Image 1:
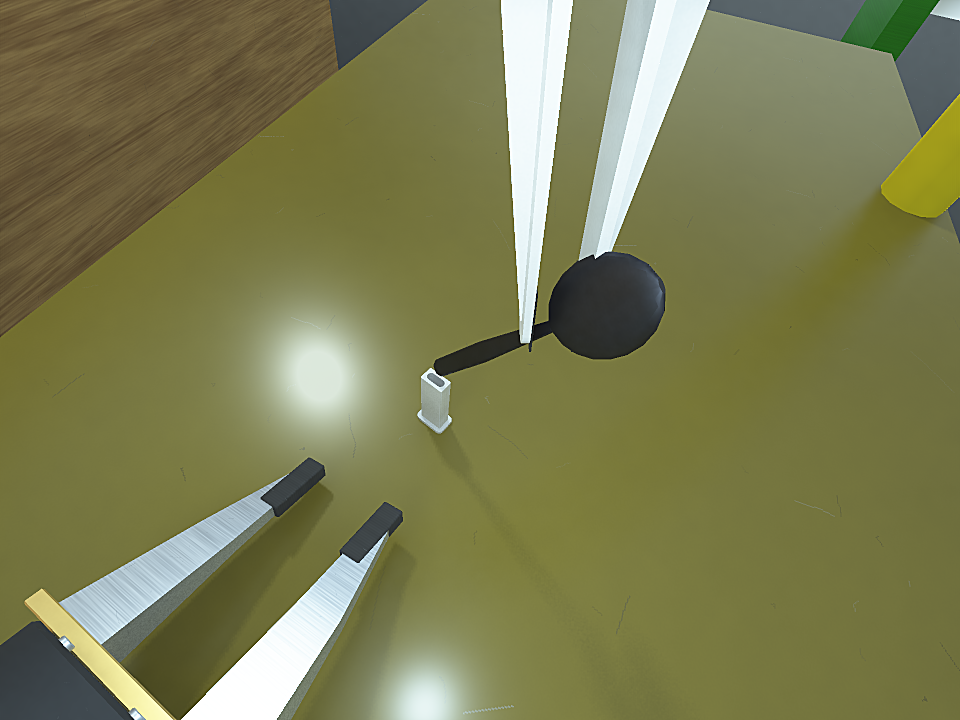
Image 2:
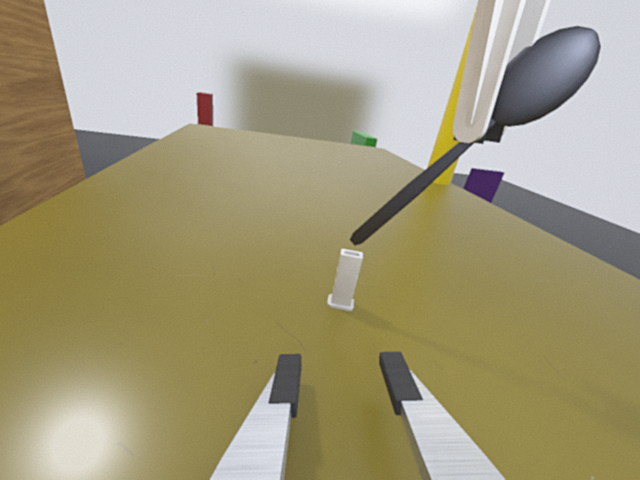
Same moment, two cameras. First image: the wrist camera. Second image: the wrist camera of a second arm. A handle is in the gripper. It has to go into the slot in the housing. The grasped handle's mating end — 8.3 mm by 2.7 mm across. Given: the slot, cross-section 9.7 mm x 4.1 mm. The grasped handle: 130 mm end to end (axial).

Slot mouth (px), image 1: (435, 379)
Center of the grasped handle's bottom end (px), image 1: (436, 369)
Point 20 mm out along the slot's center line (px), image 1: (436, 354)
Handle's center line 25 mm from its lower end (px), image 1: (460, 360)
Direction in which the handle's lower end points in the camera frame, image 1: [-0.47, 0.16, 0.87]
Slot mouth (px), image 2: (351, 253)
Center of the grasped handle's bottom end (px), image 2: (352, 242)
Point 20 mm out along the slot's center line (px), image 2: (359, 222)
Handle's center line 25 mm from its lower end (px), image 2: (384, 214)
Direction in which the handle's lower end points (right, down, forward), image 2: [-0.65, 0.62, 0.44]
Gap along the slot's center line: 0.65 cm
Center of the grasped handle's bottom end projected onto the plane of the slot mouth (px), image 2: (350, 252)
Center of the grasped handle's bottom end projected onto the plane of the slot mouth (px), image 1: (435, 376)
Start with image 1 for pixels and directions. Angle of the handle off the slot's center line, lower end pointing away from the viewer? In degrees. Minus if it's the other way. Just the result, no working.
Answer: +24.4
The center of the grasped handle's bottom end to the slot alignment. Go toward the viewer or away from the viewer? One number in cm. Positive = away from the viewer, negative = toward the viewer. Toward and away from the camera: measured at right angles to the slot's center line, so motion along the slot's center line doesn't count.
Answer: -0.16
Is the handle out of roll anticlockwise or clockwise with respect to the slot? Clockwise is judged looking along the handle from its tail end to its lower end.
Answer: Clockwise
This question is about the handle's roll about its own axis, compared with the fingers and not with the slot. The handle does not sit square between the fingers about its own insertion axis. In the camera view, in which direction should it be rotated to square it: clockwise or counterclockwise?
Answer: Clockwise
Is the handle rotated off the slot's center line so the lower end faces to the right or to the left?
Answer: Left
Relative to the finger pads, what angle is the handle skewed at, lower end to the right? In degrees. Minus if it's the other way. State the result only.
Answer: -28.3
